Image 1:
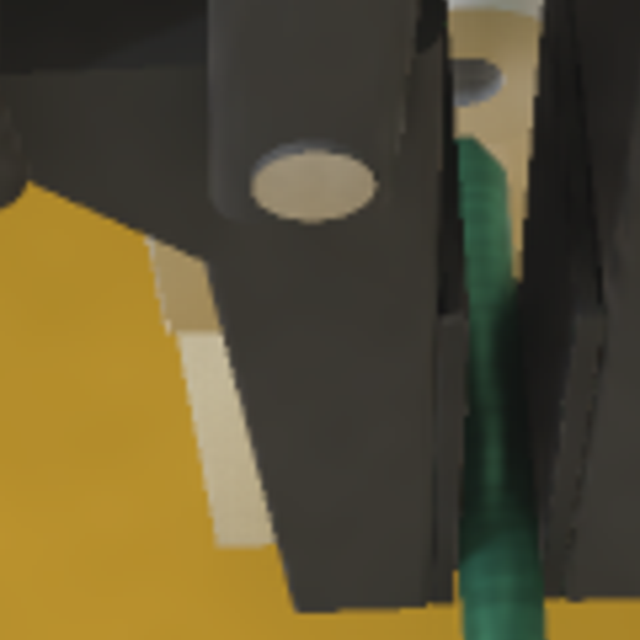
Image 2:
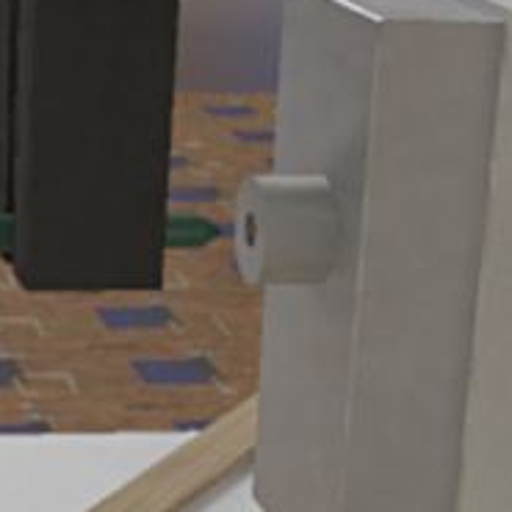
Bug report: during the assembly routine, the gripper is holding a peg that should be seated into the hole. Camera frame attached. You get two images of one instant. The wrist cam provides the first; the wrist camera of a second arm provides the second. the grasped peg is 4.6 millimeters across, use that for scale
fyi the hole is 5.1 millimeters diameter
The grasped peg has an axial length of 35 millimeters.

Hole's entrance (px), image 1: [462, 82]
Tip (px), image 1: [466, 141]
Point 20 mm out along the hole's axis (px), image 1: [484, 364]
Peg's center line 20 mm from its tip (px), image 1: [488, 431]
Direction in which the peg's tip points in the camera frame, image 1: [-0.03, -0.89, 0.46]
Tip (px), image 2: [219, 231]
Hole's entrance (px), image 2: [250, 230]
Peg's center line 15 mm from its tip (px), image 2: [111, 231]
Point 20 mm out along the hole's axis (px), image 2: [106, 230]
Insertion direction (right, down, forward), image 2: [0.95, -0.05, 0.32]
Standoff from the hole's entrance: 4 mm
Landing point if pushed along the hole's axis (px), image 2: [250, 231]
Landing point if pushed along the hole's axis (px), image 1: [461, 83]
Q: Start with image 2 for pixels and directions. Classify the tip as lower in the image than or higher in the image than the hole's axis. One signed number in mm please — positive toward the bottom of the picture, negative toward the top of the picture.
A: 0
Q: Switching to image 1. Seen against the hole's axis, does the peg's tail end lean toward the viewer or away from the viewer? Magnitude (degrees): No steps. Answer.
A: 0°
